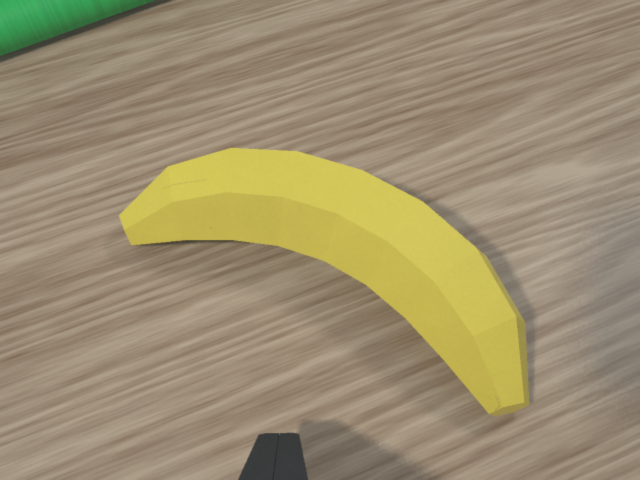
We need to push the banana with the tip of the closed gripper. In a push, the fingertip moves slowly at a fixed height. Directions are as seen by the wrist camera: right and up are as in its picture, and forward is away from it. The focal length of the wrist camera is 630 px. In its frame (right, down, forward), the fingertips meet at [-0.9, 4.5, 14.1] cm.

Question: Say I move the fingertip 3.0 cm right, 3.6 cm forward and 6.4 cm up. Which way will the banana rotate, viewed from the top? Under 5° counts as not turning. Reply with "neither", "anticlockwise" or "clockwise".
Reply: anticlockwise
